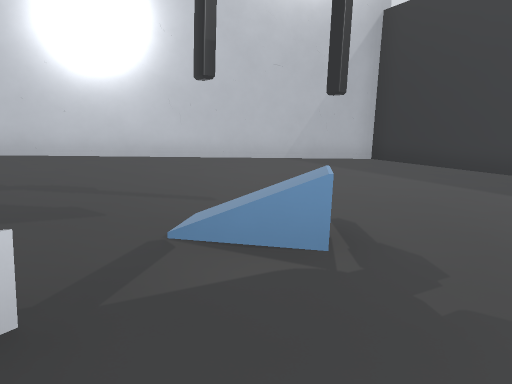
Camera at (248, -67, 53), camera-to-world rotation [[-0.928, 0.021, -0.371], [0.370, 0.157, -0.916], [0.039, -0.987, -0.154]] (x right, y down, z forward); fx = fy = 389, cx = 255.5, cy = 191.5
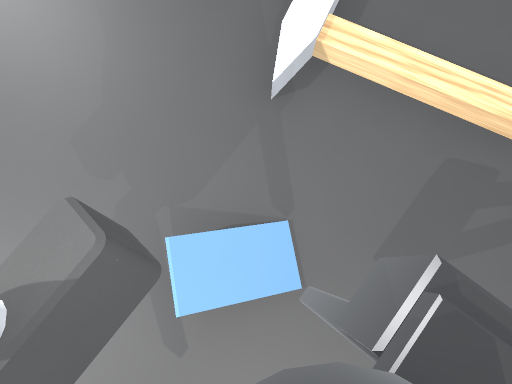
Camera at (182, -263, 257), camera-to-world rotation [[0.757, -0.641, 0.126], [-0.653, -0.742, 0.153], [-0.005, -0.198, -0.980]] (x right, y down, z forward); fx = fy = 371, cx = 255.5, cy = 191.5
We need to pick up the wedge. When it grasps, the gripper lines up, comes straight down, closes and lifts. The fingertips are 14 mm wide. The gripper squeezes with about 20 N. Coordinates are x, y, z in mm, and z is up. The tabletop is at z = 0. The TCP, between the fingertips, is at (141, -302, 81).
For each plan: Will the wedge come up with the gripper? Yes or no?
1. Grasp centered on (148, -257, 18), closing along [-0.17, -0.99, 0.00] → Yes
